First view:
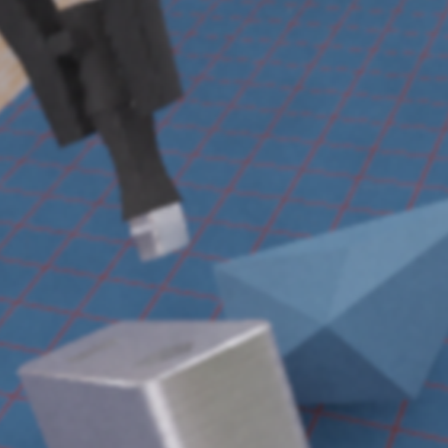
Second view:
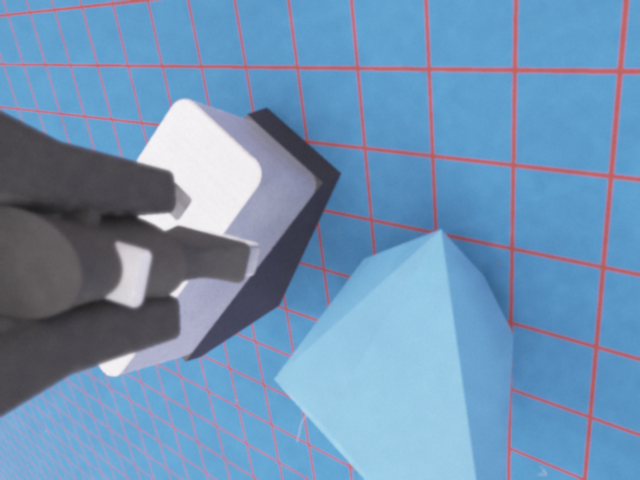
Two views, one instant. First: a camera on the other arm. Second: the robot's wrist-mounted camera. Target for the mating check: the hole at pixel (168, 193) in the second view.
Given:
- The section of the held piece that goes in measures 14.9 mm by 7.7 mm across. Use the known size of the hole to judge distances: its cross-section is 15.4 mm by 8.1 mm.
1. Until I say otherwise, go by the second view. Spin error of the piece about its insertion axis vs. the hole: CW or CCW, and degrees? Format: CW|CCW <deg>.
CCW 27

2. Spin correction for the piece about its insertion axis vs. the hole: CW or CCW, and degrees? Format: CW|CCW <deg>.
CW 27

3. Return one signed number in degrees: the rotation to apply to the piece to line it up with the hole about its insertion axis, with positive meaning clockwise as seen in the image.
27

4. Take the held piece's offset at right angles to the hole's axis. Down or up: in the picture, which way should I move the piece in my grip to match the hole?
up

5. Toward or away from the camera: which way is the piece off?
Toward the camera

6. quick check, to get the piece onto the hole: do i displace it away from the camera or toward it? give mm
away from the camera, 30 mm

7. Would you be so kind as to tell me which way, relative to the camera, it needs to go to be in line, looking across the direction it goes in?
Away from the camera

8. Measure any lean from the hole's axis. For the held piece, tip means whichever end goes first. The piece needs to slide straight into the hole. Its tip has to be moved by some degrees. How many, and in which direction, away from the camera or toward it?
4 degrees, toward the camera.

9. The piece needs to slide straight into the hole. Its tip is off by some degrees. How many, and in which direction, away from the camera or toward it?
4 degrees, away from the camera.

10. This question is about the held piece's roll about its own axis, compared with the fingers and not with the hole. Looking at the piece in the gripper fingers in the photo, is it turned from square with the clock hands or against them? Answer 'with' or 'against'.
with

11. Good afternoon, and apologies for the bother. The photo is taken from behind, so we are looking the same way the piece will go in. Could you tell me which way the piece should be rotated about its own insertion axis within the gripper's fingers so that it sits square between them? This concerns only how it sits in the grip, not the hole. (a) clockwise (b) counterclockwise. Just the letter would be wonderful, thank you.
b

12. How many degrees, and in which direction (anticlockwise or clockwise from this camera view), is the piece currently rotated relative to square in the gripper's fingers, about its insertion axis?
16°, clockwise
